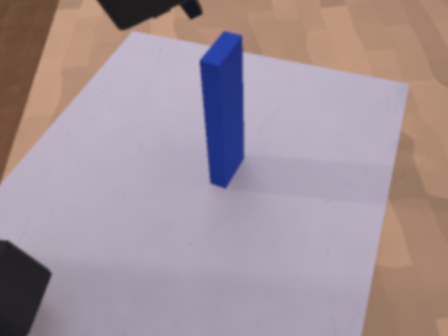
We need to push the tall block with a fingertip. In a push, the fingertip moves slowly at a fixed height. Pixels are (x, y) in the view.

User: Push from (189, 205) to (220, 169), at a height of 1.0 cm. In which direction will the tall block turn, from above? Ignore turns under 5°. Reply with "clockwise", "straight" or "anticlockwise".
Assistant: straight
